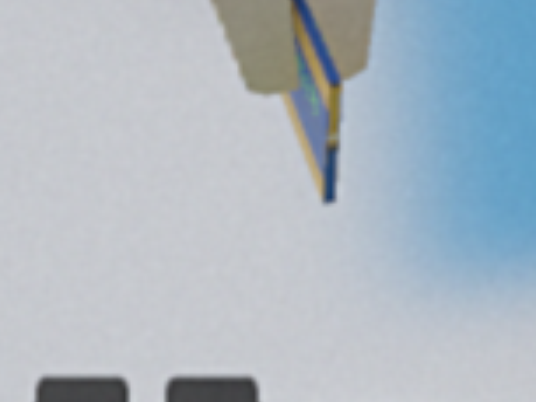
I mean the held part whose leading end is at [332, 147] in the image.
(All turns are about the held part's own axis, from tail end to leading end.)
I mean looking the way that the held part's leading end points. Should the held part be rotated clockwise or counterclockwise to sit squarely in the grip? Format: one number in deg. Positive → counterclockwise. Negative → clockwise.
-3.6
